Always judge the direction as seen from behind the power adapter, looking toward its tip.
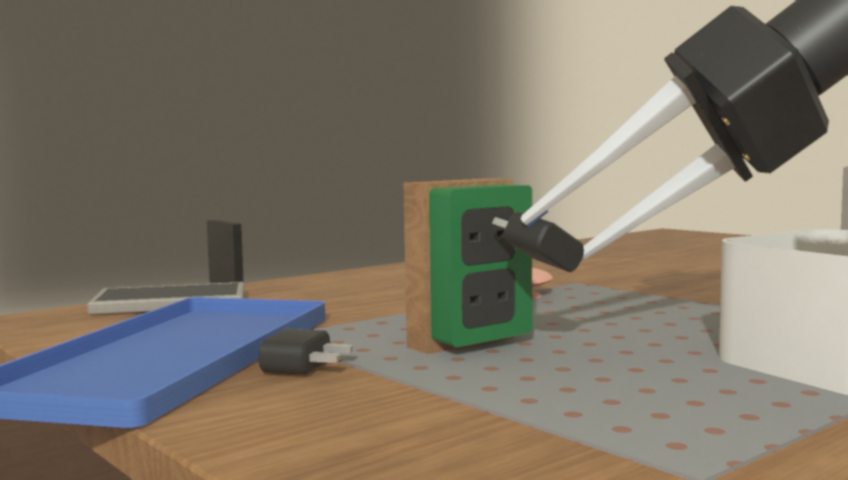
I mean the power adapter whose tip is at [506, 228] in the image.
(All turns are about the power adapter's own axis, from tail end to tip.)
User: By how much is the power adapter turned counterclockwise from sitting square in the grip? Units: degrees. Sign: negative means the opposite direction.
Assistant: +9

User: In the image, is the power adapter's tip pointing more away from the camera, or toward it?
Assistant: away

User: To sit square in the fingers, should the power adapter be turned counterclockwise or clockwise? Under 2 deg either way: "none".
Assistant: clockwise
